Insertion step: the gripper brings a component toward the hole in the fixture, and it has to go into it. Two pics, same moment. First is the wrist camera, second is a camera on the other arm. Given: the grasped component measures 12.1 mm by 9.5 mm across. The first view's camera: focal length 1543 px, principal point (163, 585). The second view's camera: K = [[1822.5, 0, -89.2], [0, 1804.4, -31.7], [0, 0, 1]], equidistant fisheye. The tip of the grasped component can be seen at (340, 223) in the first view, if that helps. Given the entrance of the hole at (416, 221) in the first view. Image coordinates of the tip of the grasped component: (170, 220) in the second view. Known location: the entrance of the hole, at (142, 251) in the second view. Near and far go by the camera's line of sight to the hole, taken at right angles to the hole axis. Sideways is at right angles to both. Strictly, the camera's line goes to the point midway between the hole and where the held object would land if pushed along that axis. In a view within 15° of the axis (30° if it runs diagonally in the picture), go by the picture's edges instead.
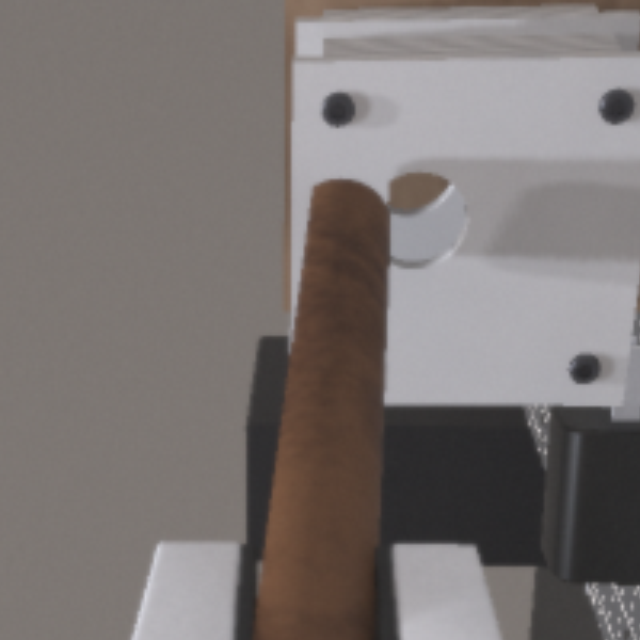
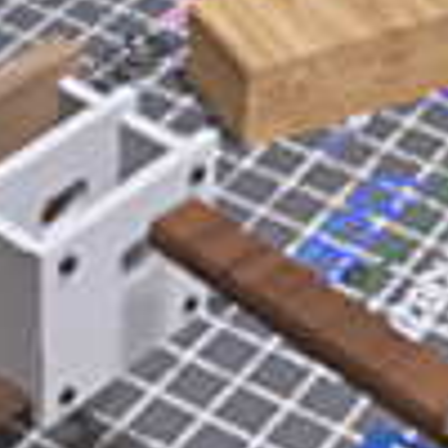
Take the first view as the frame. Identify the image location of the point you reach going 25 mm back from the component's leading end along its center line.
(331, 326)
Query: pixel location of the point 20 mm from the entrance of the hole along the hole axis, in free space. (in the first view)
(424, 283)
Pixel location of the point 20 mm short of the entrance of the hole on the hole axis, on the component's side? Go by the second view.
(227, 303)
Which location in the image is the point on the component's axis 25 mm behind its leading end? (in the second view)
(272, 288)
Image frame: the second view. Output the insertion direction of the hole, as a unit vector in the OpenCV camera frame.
[-0.67, -0.37, 0.64]
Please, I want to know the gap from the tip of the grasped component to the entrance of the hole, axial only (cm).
0.50
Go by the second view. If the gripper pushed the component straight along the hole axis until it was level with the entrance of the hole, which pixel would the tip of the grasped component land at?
(149, 208)
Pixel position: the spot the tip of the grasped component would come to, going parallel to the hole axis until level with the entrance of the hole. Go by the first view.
(340, 209)
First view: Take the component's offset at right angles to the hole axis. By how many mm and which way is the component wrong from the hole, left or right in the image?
9.2 mm left
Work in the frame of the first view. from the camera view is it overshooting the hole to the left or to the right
to the left
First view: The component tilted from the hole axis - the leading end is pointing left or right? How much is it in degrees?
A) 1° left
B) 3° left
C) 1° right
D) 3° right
D
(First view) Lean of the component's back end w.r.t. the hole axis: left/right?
left
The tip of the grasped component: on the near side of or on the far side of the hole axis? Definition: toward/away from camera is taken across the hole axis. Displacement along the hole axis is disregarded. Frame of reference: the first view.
near side
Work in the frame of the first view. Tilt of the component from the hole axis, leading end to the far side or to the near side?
near side
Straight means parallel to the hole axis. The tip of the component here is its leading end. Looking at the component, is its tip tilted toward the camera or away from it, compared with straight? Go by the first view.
toward
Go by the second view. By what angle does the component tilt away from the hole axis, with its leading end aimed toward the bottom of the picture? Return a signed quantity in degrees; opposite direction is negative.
-3
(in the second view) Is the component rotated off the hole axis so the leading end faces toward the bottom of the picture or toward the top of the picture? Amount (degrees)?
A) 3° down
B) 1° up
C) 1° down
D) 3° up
D
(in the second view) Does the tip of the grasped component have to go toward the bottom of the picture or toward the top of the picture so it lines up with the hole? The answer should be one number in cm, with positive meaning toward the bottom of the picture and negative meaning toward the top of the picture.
0.73
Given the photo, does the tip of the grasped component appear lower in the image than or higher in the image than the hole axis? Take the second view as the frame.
higher
